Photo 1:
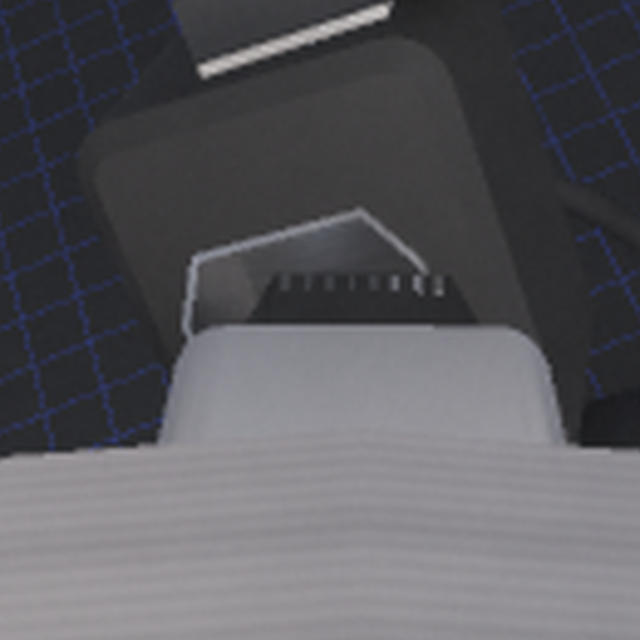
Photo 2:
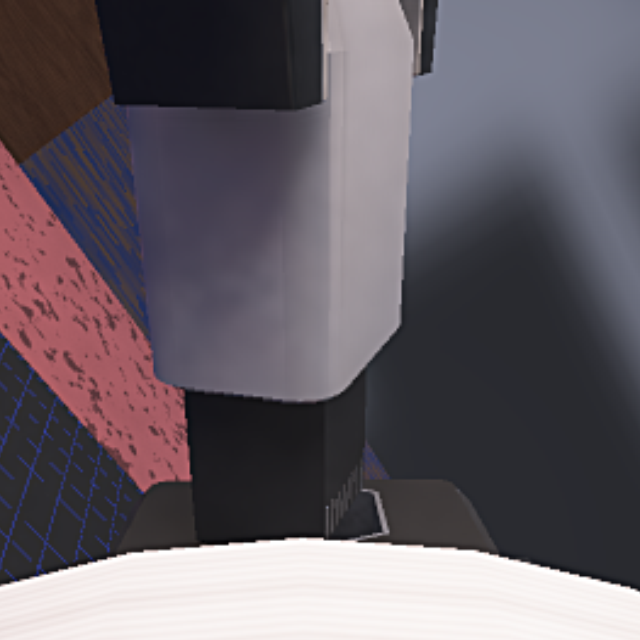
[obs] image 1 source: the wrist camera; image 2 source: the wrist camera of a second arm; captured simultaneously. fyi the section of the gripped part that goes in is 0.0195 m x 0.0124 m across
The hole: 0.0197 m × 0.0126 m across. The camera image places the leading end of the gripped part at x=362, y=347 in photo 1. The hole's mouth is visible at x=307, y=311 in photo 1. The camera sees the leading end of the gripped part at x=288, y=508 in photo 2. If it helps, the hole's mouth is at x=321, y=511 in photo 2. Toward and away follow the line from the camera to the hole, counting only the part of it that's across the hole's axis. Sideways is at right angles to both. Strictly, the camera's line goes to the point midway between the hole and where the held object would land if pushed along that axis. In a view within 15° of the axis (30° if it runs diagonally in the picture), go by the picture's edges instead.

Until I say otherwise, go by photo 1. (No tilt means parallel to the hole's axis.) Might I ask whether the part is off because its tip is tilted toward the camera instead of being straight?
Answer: No
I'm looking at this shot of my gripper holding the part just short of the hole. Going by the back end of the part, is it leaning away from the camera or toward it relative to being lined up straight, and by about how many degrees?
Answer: Toward the camera, 6°
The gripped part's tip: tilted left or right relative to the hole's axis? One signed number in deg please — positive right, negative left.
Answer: -8
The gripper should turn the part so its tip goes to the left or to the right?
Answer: So the tip goes to the right.
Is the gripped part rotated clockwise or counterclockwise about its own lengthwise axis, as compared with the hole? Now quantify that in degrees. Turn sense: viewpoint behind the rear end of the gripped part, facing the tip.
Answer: Clockwise, 20°
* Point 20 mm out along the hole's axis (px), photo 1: x=253, y=428
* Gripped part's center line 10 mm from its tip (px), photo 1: x=362, y=398
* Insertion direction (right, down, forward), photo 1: [0.13, -0.52, 0.84]
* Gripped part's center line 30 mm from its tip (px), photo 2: x=282, y=204
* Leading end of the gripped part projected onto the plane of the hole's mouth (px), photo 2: x=289, y=523
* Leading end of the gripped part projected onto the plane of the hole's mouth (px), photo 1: x=366, y=337
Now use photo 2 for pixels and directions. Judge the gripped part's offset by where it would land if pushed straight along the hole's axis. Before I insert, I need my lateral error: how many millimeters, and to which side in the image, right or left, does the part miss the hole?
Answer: 3.5 mm, left
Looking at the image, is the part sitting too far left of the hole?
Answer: Yes
